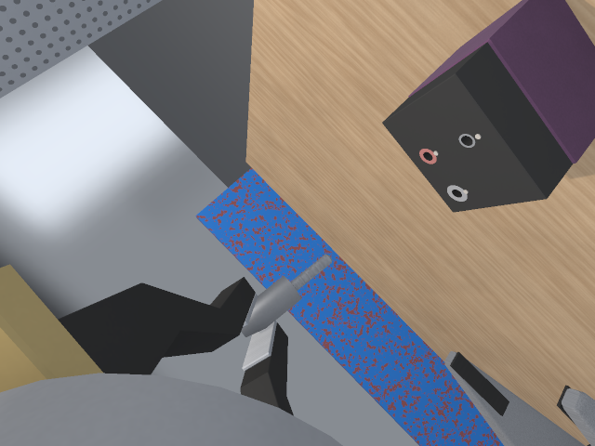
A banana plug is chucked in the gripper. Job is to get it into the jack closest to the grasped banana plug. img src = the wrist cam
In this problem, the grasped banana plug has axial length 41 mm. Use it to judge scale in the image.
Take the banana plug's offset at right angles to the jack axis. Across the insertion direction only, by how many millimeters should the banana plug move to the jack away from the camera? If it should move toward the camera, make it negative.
+1.5 mm
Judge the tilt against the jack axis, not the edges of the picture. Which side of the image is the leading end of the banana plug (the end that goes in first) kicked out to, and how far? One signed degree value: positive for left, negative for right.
-7°
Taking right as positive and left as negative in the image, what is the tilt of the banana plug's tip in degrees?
7°
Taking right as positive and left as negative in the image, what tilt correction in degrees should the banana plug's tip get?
-7°
